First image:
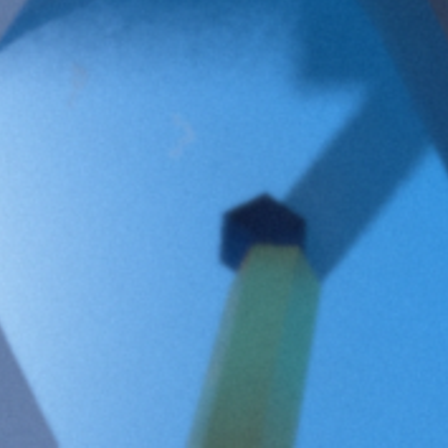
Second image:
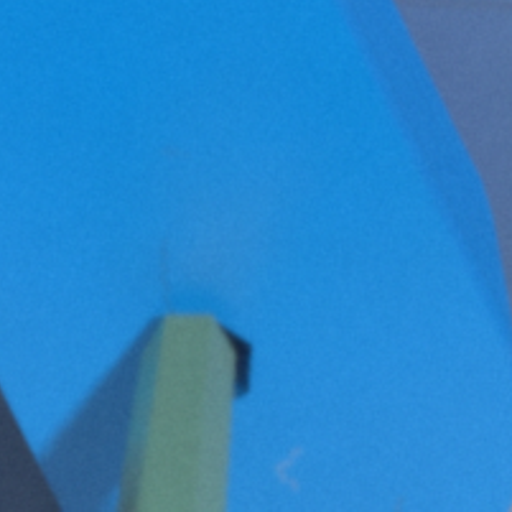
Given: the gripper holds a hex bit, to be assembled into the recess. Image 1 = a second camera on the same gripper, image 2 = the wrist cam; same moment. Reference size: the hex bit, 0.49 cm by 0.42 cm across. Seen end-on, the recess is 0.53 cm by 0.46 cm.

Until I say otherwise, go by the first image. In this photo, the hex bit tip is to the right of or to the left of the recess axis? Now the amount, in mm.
right, 1.1 mm

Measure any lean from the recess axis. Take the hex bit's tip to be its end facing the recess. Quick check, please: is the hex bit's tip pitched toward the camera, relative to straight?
Yes

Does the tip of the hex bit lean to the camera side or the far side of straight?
It leans to the camera side, by 2°.

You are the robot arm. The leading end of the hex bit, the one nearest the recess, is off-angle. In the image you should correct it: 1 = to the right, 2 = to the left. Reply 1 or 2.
2

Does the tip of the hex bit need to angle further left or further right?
Further left

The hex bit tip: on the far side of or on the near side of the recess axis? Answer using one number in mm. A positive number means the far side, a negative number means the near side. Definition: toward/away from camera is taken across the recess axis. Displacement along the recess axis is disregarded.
1.4

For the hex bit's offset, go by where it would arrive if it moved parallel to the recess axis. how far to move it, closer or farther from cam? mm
closer, 1.4 mm
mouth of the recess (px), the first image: (262, 240)
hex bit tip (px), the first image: (276, 283)
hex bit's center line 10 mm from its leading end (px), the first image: (254, 383)
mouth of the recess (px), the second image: (207, 365)
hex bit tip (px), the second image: (189, 351)
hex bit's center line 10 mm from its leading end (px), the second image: (177, 449)
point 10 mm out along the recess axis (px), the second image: (192, 468)
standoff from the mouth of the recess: 1.6 mm
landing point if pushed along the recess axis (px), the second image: (191, 337)
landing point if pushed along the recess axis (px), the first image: (278, 269)
